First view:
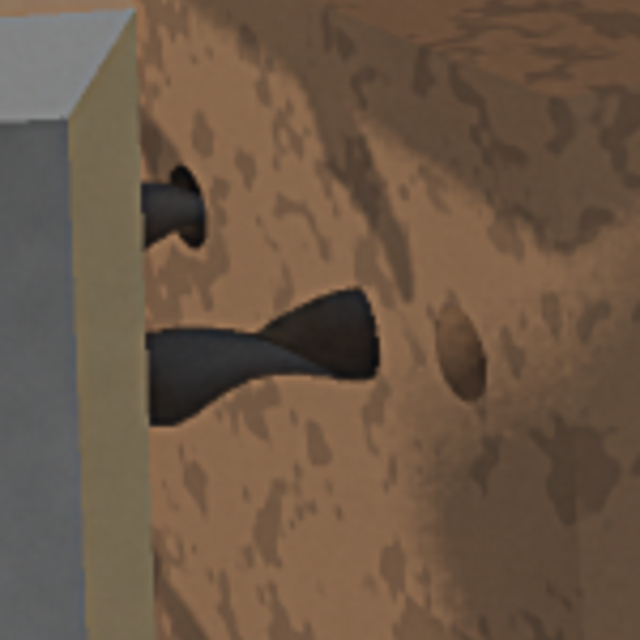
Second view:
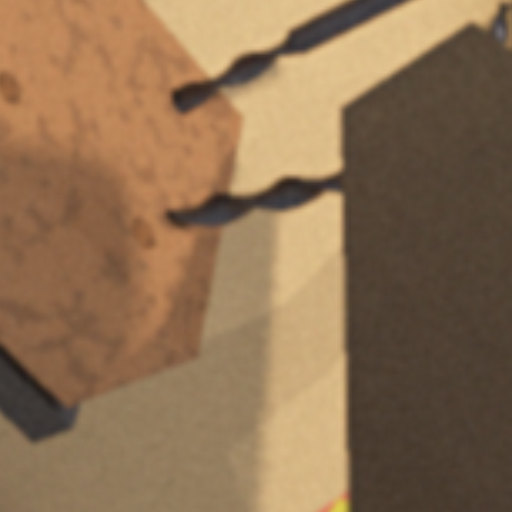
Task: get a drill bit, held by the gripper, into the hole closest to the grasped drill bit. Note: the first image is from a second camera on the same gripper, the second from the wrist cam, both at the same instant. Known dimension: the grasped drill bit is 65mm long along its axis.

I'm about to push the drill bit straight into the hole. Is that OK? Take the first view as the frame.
No. Tilt the drill bit's tail end 11° away from the camera, pivoting on its leading end. Move the drill bit 2 mm down in the image and 1 mm towards the camera. Then push it straight in.
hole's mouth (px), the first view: (460, 354)
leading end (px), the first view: (364, 333)
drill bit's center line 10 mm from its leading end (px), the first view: (178, 375)
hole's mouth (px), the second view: (144, 233)
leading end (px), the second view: (174, 219)
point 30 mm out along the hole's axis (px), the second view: (347, 140)
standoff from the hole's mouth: 4 mm
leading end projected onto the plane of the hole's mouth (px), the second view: (152, 229)
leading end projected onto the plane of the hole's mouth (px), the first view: (437, 318)
